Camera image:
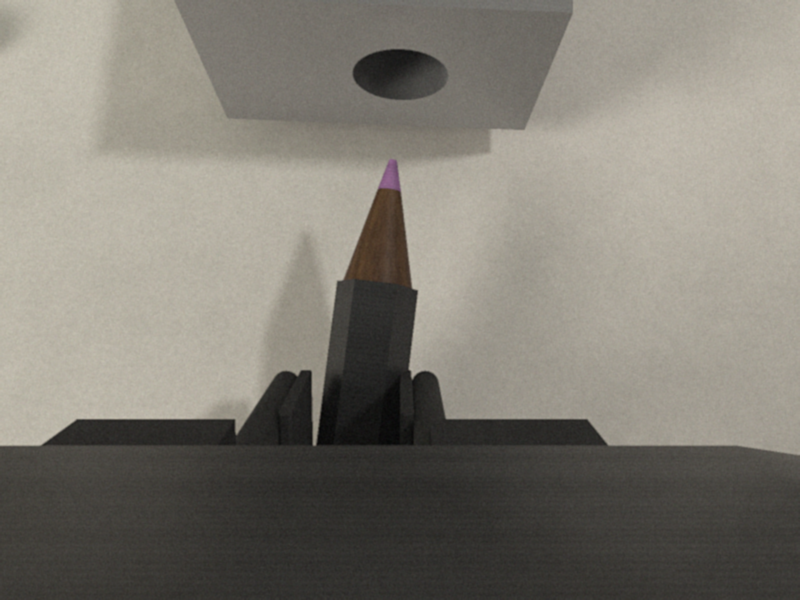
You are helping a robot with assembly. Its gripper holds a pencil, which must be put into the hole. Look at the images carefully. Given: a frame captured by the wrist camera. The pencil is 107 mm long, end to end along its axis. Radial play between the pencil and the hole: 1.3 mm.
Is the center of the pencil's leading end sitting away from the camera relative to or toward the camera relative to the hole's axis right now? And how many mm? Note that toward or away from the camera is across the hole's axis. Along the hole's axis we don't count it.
toward, 1.0 mm
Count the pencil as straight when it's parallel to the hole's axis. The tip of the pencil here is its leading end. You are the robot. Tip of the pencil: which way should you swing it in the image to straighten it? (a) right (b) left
b
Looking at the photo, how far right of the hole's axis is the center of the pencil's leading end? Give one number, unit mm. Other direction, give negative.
-0.6
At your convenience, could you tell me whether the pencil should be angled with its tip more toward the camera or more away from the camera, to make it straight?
Away
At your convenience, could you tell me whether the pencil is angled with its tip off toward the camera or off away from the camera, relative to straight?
Toward
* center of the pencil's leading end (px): (393, 160)
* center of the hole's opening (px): (400, 76)
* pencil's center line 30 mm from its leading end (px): (365, 380)
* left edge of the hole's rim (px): (352, 74)
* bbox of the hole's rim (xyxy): [352, 49, 448, 100]
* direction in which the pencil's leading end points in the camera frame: [0.12, -0.99, 0.09]
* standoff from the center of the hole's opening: 13.3 mm
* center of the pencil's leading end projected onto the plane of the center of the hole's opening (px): (396, 72)
